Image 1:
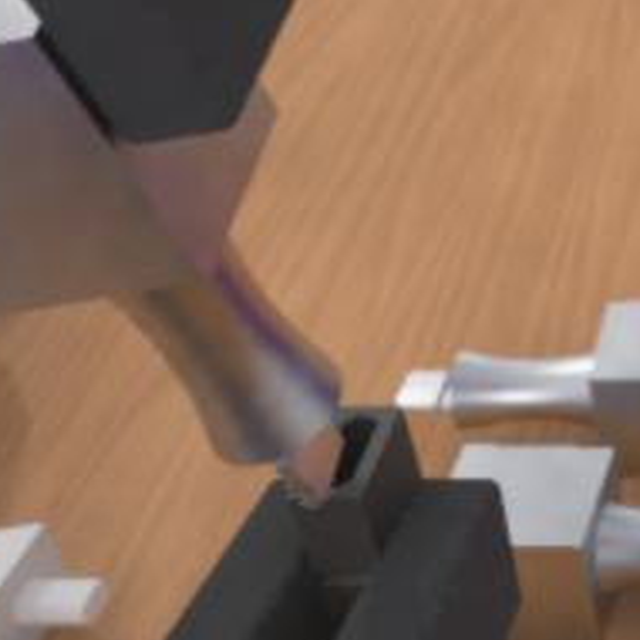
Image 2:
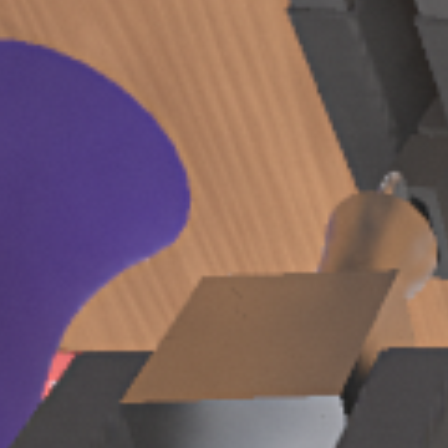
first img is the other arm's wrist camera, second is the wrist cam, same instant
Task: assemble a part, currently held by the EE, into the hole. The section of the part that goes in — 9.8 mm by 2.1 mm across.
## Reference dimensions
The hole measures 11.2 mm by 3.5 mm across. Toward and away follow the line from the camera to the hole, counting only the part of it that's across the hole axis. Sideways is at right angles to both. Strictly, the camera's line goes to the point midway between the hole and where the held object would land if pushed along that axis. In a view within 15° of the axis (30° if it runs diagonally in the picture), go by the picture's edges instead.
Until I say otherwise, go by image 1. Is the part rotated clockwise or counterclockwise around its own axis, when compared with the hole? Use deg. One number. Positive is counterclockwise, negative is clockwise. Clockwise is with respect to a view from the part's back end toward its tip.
+1.5
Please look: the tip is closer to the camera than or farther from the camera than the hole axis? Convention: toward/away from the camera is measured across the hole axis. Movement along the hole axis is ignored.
Closer
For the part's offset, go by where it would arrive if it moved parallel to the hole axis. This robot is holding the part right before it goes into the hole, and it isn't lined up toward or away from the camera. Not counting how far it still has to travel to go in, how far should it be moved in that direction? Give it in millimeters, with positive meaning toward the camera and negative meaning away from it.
-5.3 mm
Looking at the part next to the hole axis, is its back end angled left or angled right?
Left
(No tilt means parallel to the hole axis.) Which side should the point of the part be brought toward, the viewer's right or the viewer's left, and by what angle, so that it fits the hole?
The viewer's left, 13.0°
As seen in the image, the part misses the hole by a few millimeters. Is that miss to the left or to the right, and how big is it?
To the left, 2.6 mm
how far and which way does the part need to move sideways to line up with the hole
2.6 mm right
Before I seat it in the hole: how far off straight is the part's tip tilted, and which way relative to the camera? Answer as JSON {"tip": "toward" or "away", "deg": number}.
{"tip": "away", "deg": 3.2}
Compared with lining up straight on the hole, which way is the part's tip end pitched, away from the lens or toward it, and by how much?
Away from the lens, 3.2°
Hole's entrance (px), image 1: (346, 450)
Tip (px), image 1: (324, 472)
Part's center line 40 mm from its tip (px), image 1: (87, 152)
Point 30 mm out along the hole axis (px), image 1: (263, 194)
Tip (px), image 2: (401, 205)
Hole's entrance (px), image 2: (419, 233)
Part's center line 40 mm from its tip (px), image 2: (307, 393)
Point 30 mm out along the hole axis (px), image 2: (318, 397)
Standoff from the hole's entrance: 2.0 mm
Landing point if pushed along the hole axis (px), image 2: (408, 195)
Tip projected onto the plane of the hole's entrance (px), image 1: (329, 488)
